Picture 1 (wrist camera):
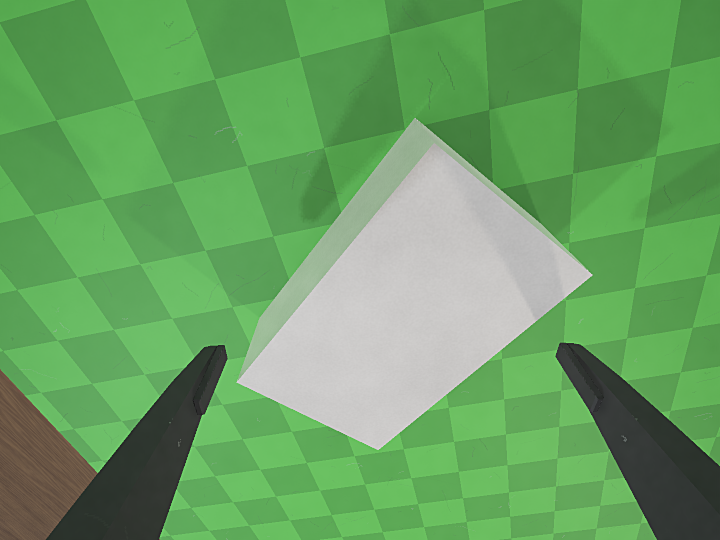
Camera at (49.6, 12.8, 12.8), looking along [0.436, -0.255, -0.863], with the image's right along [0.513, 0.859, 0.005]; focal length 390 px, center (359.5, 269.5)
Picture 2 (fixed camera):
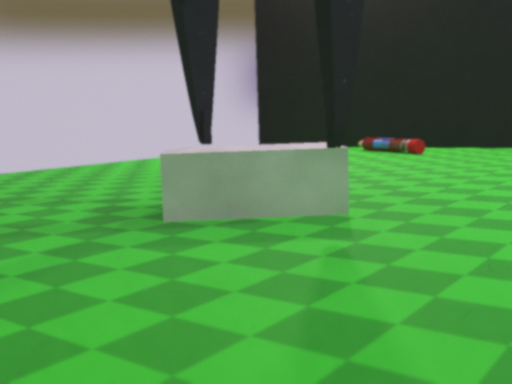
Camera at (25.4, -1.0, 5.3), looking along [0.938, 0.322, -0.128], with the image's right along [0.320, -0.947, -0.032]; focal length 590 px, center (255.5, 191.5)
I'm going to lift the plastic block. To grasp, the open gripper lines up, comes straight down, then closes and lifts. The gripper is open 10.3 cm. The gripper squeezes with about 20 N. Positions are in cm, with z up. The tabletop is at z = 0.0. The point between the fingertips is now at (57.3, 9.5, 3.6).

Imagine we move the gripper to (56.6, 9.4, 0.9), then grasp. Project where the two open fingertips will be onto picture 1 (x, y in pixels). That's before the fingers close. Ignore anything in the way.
(234, 288) and (516, 287)

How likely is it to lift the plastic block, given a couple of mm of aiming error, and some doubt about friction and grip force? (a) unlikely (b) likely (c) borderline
b
